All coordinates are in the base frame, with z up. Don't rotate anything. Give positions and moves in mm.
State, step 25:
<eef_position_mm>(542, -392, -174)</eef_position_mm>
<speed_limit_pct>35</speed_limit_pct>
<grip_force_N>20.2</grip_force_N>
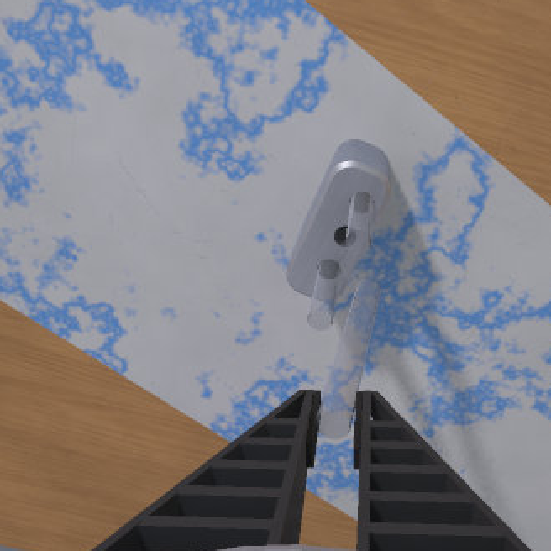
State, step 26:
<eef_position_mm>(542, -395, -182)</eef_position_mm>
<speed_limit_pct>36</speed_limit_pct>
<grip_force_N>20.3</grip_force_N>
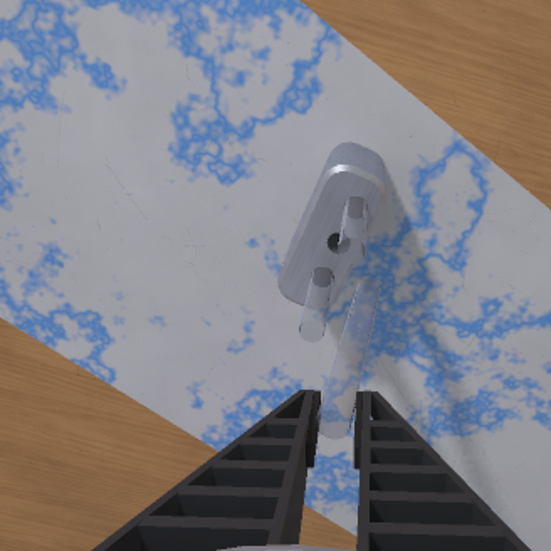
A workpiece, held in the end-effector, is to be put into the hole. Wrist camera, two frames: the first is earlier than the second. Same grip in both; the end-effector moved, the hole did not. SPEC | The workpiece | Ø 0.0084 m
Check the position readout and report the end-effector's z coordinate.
-182
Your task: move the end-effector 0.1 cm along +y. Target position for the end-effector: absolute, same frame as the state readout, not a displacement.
(542, -394, -182)
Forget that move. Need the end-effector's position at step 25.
(542, -392, -174)
